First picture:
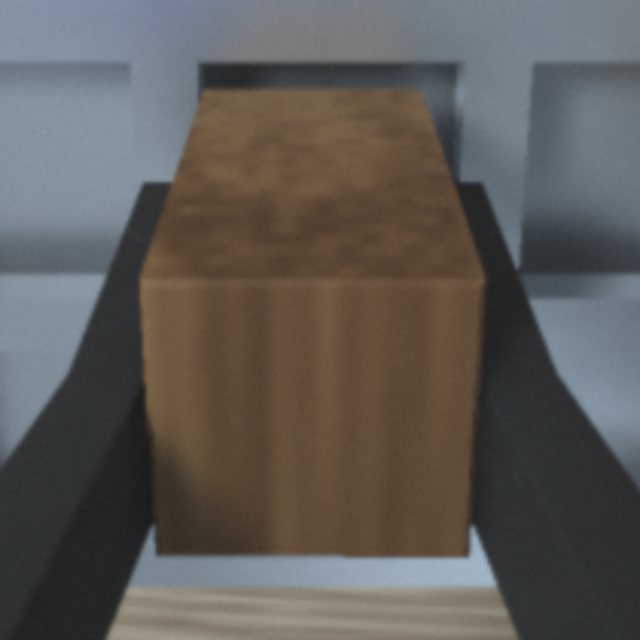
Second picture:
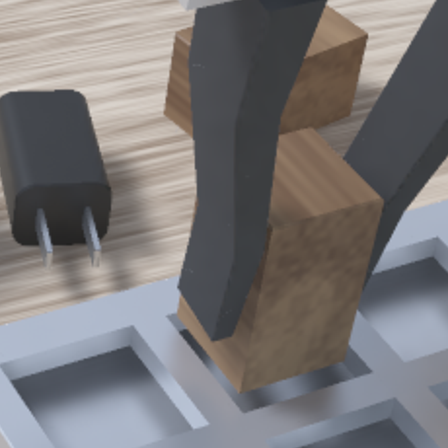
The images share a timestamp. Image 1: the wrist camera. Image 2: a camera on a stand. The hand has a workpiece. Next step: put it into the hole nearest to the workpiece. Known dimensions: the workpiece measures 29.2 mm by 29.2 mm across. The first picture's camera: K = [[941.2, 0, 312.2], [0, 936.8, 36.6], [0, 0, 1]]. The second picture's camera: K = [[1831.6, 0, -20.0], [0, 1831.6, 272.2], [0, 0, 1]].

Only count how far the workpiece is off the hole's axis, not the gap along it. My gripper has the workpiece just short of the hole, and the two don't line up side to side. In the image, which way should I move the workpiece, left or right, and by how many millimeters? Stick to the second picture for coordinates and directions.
Right, 2.2 mm

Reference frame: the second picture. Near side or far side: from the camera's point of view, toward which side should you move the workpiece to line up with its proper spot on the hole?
Far side

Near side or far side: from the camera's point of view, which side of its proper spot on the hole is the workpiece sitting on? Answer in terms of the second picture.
Near side

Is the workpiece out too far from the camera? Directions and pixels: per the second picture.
No
